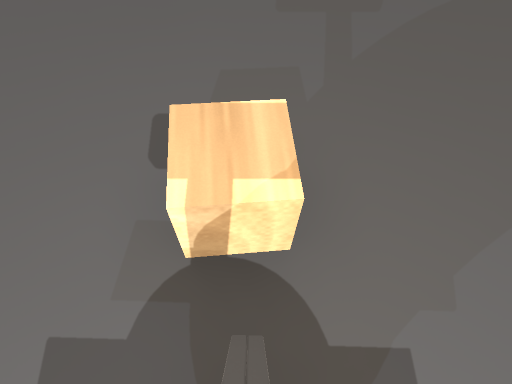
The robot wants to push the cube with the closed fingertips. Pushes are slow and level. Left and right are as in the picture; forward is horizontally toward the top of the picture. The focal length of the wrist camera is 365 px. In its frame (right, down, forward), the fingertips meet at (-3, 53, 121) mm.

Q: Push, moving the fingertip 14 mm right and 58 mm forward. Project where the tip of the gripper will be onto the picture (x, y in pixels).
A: (283, 199)

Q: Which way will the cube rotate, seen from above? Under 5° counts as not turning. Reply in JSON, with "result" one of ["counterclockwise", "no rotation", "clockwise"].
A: {"result": "counterclockwise"}

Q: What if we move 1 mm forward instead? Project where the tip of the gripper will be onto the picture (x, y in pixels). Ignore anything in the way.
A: (246, 349)

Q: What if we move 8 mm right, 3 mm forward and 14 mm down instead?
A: (268, 348)

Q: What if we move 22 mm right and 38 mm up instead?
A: (336, 334)
